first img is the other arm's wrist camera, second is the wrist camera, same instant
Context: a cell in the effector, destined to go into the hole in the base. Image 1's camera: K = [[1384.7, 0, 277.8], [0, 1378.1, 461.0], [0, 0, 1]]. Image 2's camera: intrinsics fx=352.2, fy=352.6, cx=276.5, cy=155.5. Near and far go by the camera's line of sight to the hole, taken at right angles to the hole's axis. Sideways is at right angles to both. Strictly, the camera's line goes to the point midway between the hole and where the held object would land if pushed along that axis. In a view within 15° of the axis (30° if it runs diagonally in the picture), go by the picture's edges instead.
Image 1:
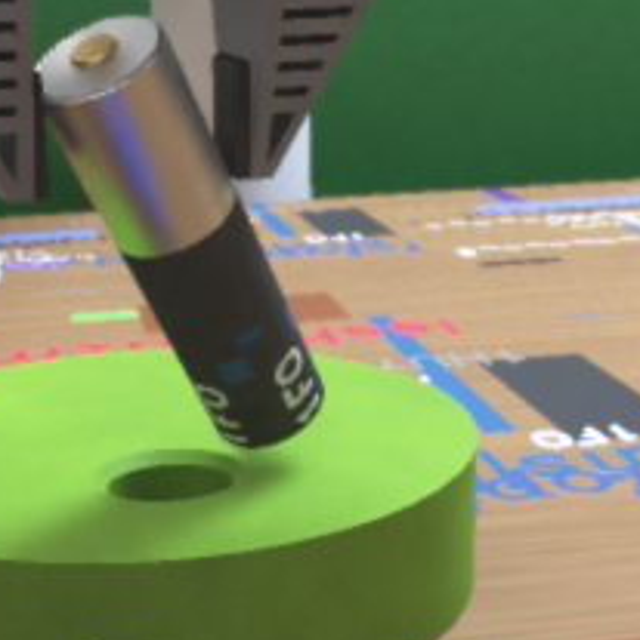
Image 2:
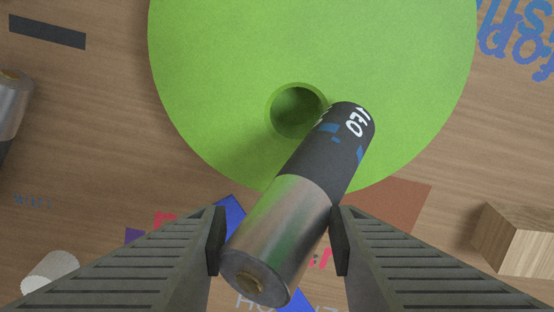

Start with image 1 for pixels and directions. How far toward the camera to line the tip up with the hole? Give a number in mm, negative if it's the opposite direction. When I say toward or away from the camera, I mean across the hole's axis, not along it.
5.2

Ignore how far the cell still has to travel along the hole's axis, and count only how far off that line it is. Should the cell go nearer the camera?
Yes

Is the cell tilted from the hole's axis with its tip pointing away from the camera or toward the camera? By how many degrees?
Away, 26 degrees

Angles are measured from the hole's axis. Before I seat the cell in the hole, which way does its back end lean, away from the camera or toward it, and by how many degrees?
Toward the camera, by 26 degrees.
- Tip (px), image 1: (269, 406)
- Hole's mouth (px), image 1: (169, 473)
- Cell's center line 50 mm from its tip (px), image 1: (143, 152)
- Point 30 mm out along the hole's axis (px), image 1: (157, 283)
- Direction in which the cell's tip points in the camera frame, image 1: [0.33, 0.65, 0.69]
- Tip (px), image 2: (348, 125)
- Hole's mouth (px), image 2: (297, 115)
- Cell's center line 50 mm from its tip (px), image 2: (282, 230)
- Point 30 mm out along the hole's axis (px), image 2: (302, 143)
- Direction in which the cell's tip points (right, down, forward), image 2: [0.46, -0.57, 0.69]
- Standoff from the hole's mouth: 8.6 mm
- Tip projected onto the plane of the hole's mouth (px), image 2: (343, 118)
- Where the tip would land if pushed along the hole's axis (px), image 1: (271, 457)

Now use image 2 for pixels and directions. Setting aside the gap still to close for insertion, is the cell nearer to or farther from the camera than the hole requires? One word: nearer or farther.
farther

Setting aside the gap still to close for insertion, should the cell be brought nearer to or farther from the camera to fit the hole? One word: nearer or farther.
nearer
